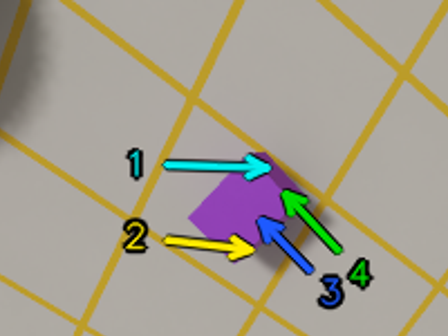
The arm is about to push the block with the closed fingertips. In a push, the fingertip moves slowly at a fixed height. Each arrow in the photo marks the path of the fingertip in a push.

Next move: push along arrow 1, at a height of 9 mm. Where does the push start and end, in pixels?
From (166, 164) to (266, 168)

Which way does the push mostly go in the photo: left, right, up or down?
right

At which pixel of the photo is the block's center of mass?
(249, 207)

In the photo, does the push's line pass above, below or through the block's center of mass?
Above it

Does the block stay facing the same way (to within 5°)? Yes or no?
No
